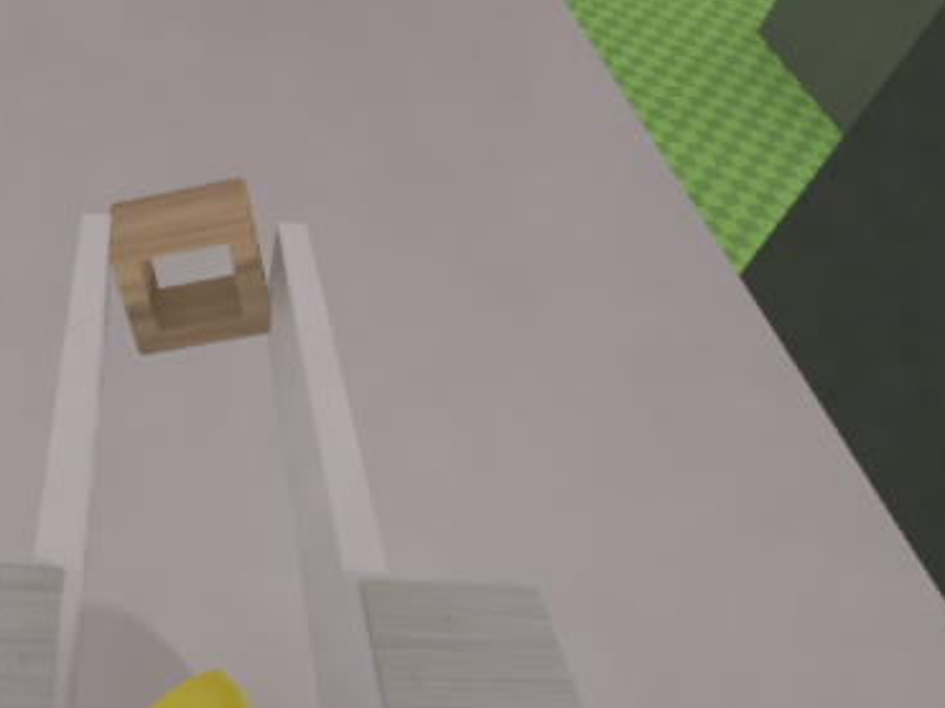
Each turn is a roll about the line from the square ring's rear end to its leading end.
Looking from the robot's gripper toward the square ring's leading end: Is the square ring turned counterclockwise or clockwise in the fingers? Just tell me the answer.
Counterclockwise
